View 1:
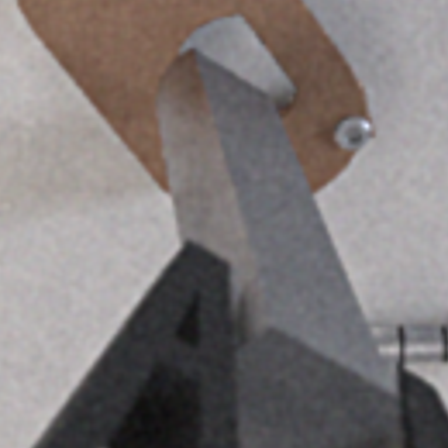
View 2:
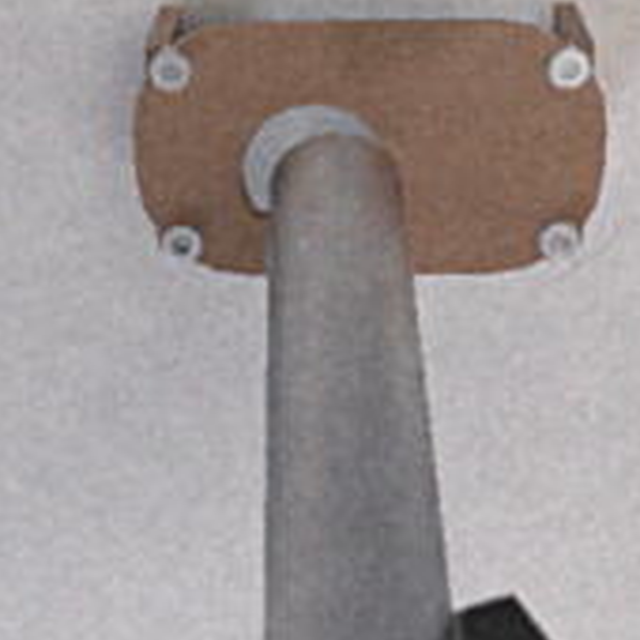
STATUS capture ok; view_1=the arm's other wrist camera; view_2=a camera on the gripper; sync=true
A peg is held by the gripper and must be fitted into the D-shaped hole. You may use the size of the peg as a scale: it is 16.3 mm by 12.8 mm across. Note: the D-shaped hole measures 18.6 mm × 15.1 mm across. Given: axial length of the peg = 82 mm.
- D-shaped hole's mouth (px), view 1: (237, 75)
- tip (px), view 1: (213, 98)
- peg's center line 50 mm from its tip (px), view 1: (258, 247)
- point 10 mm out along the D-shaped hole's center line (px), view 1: (237, 105)
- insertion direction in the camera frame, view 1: [-0.05, -0.32, 0.95]
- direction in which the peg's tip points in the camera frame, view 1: [-0.16, -0.21, 0.96]
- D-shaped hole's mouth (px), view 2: (315, 175)
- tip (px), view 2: (335, 189)
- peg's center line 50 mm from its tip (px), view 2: (350, 474)
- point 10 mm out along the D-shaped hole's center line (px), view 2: (313, 207)
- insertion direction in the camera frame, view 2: [-0.02, -0.43, 0.90]
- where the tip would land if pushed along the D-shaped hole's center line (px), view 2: (336, 159)
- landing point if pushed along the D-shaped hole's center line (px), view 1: (214, 70)
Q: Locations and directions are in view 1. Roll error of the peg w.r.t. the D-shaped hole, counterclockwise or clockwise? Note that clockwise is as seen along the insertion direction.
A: counterclockwise
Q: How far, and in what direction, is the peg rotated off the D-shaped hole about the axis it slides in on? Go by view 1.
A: 20 degrees counterclockwise
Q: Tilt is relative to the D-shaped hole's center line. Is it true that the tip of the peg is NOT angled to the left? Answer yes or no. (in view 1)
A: no
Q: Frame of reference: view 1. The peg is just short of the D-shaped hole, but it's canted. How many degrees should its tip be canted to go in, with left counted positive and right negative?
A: -6°
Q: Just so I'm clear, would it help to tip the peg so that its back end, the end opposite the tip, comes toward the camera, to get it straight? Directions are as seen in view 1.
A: No
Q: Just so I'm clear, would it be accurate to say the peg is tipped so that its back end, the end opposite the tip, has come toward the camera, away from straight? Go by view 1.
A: Yes
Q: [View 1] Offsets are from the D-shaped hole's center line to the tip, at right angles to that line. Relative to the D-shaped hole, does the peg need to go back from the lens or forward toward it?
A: Back from the lens, 0.9 mm.
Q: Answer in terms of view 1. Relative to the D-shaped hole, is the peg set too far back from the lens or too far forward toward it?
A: Too far forward toward the lens, 0.9 mm.
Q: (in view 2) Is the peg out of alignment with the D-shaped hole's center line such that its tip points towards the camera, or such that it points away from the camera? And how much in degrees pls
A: towards, 9°
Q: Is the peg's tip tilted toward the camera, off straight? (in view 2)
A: Yes.
